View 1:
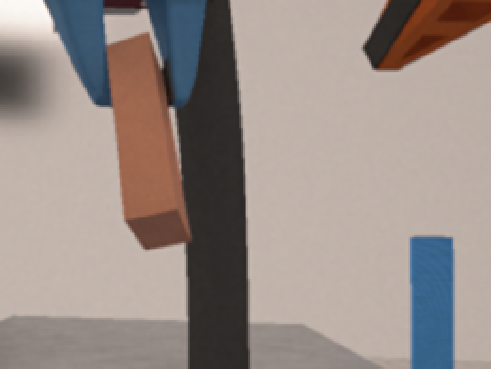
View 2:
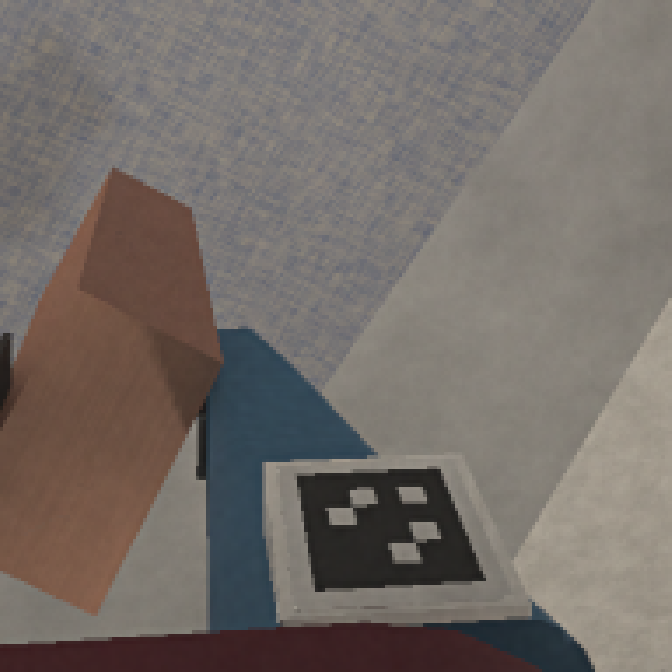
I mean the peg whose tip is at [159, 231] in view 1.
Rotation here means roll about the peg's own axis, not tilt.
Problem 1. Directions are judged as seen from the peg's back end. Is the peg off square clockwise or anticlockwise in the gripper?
Clockwise
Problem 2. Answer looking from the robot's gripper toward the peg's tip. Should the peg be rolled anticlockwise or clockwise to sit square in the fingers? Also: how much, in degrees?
Anticlockwise, 28.2°
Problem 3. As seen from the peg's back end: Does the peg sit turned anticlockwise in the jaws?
No
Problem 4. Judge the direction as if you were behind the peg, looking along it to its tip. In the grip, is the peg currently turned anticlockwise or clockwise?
Clockwise
